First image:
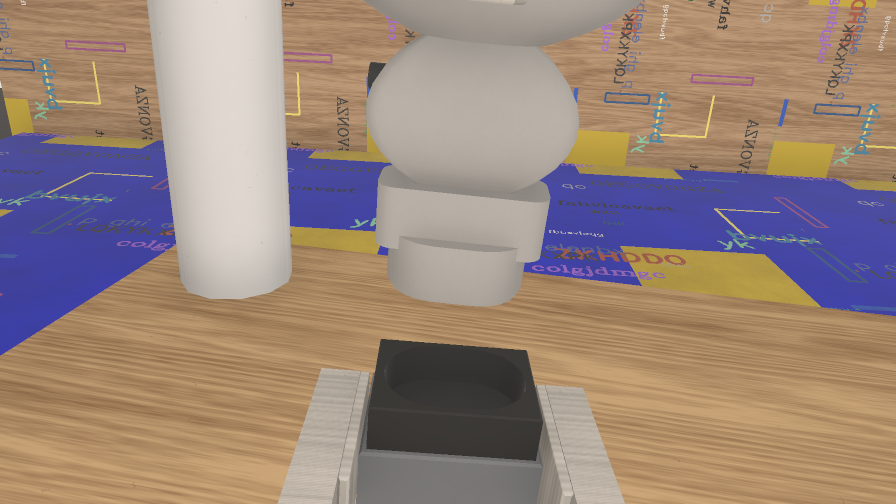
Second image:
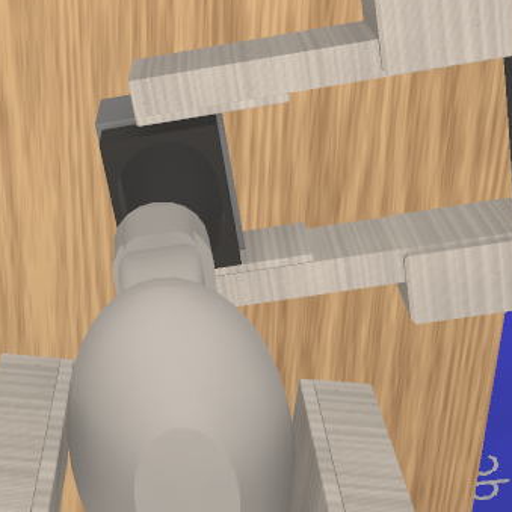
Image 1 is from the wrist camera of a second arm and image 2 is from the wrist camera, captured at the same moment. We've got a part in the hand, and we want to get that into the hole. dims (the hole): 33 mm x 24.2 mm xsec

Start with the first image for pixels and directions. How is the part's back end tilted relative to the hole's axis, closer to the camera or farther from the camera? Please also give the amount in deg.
Closer, 3°
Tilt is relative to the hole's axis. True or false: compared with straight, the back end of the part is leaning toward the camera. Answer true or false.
true
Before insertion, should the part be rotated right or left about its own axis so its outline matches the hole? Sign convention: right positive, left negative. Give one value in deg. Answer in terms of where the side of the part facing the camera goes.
3
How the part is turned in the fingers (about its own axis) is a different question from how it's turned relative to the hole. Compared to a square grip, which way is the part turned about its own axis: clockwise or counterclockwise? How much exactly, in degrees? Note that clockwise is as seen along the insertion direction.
Counterclockwise, 13°
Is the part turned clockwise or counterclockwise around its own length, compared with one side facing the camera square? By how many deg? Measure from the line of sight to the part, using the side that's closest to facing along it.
Counterclockwise, 1°
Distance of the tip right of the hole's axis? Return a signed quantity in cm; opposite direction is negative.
-0.28
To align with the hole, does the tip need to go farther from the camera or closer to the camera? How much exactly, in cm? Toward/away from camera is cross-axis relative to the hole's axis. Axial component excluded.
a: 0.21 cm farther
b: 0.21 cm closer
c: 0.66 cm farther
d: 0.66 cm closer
b
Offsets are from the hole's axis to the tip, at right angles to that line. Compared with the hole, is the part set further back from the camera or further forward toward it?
Further back
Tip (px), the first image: (453, 281)
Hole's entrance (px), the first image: (455, 375)
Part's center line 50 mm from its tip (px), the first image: (479, 47)
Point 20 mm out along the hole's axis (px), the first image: (464, 299)
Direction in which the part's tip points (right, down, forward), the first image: [-0.09, 0.89, 0.44]
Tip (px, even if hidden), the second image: (163, 261)
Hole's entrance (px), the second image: (171, 206)
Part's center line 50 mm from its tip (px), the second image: (176, 392)
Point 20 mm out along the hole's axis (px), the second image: (171, 242)
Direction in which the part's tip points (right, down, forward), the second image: [-0.05, -0.32, 0.95]
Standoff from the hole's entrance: 2.31 cm
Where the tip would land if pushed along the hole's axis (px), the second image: (164, 217)
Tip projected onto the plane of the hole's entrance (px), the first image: (444, 369)
